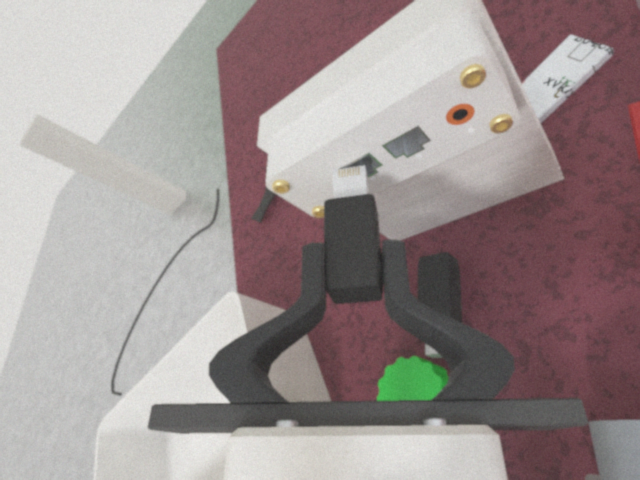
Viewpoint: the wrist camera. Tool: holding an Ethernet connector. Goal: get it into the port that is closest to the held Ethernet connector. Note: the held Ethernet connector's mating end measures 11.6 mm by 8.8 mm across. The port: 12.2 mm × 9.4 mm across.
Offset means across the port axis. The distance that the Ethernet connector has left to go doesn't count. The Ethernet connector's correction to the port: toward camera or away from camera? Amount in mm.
Toward camera, 2.5 mm.

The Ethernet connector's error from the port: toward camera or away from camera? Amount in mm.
Away from camera, 2.5 mm.

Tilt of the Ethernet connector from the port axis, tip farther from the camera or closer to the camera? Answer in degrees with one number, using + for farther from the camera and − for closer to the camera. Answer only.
-1

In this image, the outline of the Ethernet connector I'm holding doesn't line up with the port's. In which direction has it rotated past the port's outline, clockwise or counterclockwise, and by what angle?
Clockwise, 27°.

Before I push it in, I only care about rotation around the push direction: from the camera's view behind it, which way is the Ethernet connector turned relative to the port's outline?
Clockwise

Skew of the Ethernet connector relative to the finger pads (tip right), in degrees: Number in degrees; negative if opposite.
0

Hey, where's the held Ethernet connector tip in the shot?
(350, 173)

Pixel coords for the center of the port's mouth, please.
(360, 167)

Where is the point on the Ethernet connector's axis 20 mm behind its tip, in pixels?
(352, 219)

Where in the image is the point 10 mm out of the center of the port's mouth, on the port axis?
(361, 189)

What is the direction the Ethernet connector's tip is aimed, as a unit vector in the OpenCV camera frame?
[-0.01, -0.88, 0.47]

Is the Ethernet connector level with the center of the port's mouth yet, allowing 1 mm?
Yes

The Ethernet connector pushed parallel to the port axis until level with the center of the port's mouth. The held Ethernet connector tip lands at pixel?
(350, 172)

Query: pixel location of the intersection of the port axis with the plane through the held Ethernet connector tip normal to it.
(360, 167)
